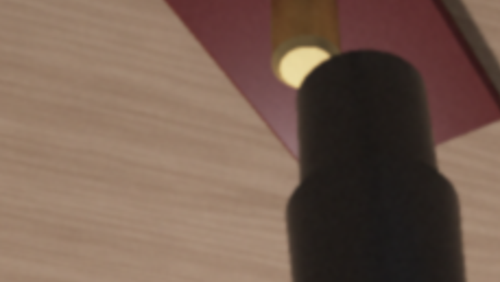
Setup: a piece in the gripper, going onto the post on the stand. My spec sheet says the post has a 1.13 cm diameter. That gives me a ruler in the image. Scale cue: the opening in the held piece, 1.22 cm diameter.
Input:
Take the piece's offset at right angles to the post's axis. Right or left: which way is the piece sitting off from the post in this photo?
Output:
right
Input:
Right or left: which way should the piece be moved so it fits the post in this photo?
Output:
left
